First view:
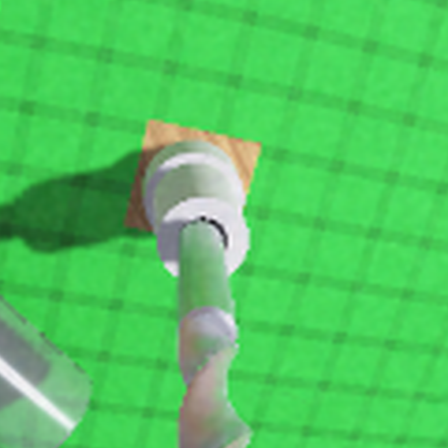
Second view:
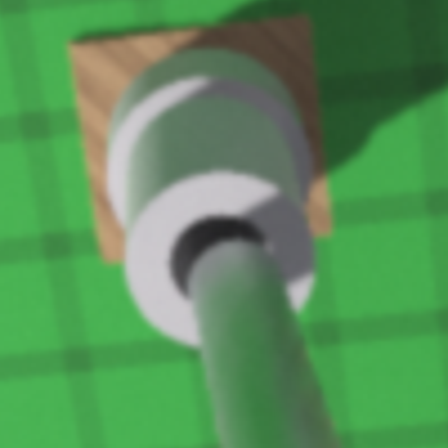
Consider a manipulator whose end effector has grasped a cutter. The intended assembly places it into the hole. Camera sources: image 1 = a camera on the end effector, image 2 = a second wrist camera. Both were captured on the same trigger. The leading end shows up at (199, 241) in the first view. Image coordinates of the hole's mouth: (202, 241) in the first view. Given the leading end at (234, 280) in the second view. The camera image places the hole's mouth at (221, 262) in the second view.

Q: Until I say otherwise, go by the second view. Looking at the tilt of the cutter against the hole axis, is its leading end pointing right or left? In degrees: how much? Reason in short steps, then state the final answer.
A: Leading end at (234, 280)
20 mm back along its center line: (262, 383)
If it were straight, that would be at (249, 379)
The difference has a component of 13.1 px right
At about 12.53 px/mm, that's 13.1 / 12.53 = 1.0 mm
Its back end leans asin(1.0 / 20) = 3° that way, so its leading end points left
Final answer: Left, 3°

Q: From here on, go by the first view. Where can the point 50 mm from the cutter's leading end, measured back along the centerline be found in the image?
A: (209, 367)

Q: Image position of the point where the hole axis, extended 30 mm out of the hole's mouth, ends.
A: (217, 311)

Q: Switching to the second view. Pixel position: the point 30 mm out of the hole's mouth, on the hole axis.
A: (240, 414)

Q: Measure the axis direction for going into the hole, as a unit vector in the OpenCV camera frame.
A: [-0.04, -0.35, 0.94]

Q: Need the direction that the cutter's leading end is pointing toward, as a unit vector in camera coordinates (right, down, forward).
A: [-0.09, -0.36, 0.93]

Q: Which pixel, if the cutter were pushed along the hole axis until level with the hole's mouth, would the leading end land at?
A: (233, 268)

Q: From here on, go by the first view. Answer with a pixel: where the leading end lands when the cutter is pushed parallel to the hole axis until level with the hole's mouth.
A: (198, 236)
